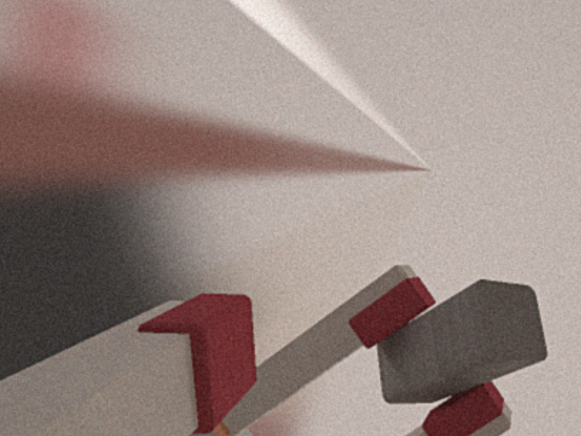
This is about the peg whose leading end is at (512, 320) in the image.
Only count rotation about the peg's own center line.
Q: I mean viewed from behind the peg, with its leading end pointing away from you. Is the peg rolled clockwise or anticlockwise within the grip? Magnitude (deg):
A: 31° anticlockwise
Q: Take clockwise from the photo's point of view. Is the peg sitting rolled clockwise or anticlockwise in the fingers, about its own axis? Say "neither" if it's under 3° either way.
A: Clockwise
